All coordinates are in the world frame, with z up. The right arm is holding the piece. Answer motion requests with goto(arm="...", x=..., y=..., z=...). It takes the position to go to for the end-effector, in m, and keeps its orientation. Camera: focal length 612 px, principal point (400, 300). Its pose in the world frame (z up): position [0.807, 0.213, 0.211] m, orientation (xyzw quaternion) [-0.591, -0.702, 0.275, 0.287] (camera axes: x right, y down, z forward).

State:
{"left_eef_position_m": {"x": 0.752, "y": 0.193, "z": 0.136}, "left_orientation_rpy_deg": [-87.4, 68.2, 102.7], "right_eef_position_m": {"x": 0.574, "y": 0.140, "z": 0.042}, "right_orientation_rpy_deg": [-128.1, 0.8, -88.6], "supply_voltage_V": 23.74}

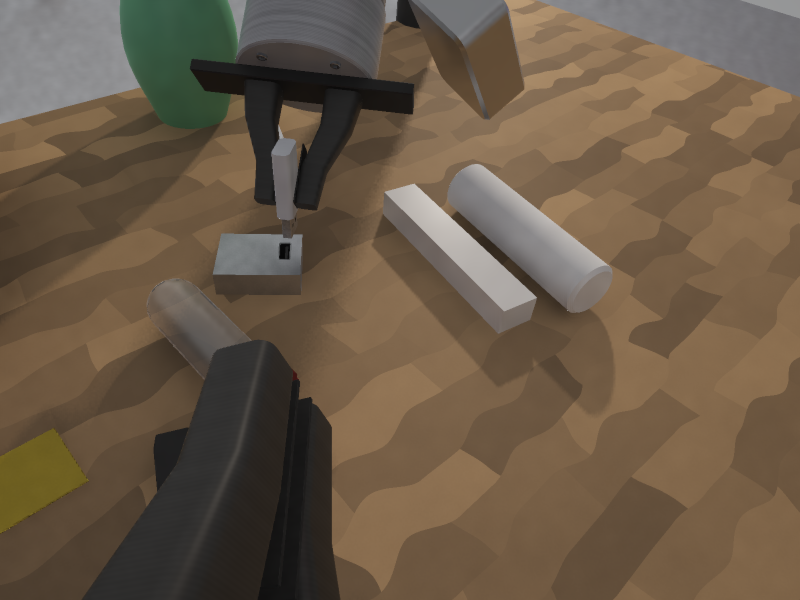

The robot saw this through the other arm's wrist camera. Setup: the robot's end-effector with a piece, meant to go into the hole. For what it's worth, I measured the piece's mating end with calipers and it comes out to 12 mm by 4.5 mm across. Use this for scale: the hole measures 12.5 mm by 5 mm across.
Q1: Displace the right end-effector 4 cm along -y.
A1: goto(arm="right", x=0.574, y=0.100, z=0.042)
